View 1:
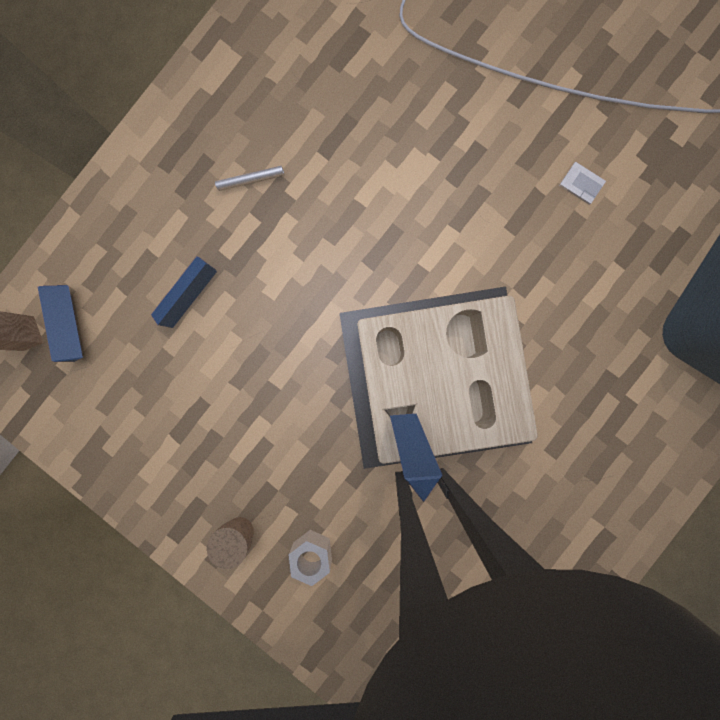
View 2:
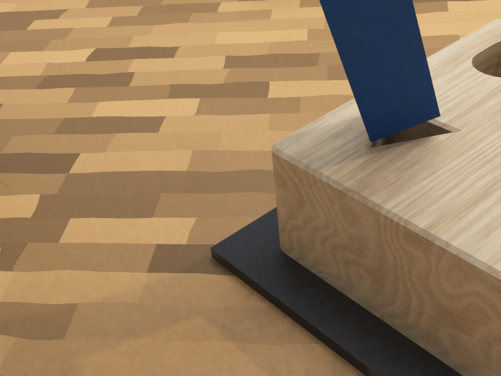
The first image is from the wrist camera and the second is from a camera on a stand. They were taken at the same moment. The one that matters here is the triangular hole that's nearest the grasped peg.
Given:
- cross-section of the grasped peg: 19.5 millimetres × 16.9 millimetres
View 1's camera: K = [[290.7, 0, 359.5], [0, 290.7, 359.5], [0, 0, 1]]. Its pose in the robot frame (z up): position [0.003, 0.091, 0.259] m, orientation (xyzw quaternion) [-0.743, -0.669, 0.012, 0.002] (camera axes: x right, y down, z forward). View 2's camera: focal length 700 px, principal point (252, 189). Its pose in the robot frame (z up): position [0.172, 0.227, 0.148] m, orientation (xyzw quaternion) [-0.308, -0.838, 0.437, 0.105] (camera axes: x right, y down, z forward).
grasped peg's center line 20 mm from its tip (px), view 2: (383, 65)
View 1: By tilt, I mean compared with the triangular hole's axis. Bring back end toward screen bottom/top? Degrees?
Toward screen top, 20°
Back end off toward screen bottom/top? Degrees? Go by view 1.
Toward screen bottom, 20°
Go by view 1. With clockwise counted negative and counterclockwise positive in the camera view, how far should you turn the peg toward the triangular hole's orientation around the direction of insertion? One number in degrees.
+4°
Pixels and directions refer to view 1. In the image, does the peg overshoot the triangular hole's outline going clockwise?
Yes.
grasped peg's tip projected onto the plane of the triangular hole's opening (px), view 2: (399, 128)
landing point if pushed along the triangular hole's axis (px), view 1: (402, 419)
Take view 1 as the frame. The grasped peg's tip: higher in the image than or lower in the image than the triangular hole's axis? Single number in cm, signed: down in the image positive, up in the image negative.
0.2
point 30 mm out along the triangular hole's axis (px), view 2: (407, 24)
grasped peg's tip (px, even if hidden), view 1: (403, 420)
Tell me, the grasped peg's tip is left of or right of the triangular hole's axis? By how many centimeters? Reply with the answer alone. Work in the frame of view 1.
0.1 cm right
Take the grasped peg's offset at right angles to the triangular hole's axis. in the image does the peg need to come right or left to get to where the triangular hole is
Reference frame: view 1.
left
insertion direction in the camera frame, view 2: [0.09, 0.80, 0.60]
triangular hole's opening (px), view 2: (403, 124)
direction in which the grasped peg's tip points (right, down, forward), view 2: [0.36, 0.60, 0.71]
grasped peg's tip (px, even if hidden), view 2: (399, 118)
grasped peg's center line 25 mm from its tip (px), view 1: (409, 440)
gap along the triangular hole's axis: 0.3 cm
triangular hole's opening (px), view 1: (401, 416)
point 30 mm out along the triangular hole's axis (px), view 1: (407, 425)
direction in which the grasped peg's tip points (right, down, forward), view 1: [-0.02, -0.32, 0.95]
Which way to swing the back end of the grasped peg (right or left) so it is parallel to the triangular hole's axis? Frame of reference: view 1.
left
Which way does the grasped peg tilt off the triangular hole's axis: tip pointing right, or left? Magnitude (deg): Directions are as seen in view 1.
2° left
